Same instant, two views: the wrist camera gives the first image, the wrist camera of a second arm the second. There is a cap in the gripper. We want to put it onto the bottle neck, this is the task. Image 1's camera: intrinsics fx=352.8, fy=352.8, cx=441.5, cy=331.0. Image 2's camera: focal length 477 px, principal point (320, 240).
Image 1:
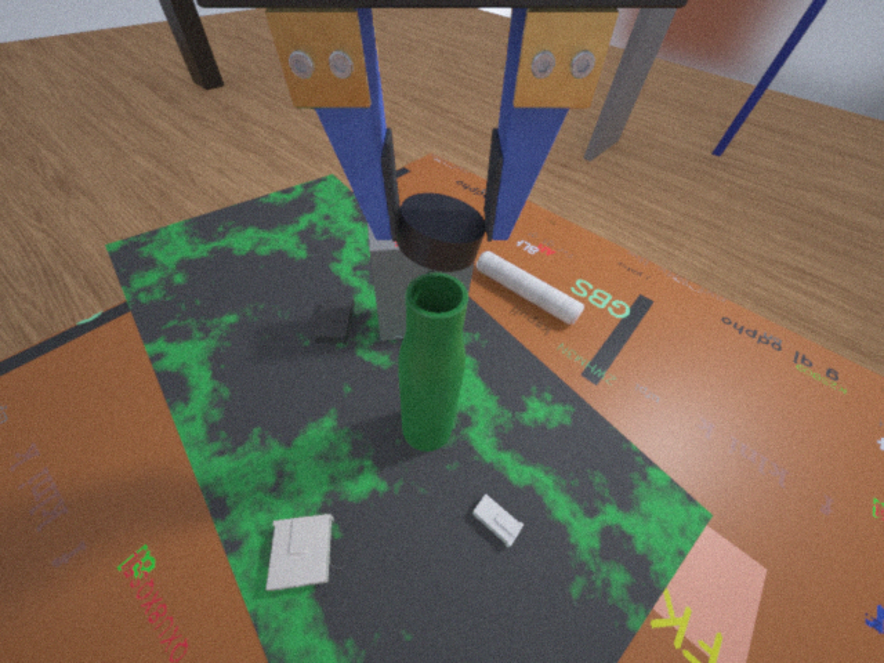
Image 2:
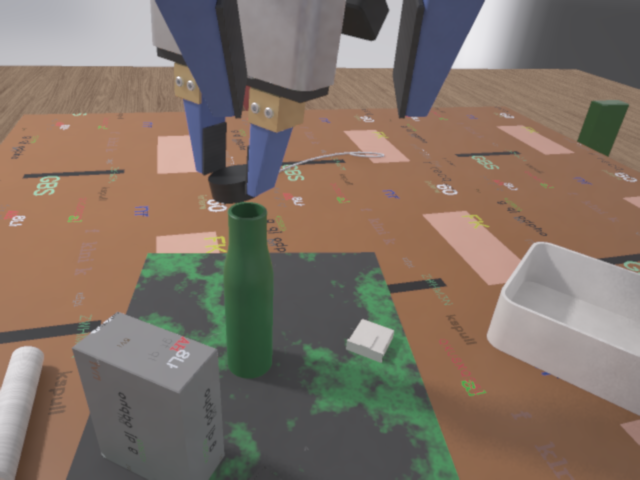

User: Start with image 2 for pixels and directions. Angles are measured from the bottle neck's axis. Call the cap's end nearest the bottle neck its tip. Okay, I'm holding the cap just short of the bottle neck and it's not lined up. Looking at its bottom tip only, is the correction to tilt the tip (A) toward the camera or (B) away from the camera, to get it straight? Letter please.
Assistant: B

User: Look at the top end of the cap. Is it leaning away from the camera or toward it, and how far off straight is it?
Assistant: Away from the camera, 4 degrees

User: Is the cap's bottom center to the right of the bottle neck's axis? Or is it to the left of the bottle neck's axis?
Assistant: left

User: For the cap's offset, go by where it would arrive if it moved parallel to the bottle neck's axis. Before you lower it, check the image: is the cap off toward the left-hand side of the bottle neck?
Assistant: Yes

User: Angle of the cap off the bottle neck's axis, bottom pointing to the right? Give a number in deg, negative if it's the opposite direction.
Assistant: 10

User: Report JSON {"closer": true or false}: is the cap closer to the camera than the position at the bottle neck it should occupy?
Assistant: {"closer": true}

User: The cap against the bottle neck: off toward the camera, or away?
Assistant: toward the camera
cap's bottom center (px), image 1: (436, 245)
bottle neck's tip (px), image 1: (437, 293)
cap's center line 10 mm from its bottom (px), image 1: (443, 220)
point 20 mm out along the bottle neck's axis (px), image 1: (440, 250)
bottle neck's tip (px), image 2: (247, 210)
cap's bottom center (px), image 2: (238, 192)
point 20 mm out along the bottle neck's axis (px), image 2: (247, 179)
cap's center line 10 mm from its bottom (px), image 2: (234, 176)
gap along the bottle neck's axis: 15.0 mm
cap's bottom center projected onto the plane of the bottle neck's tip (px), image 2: (238, 216)
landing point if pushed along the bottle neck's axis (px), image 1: (434, 276)
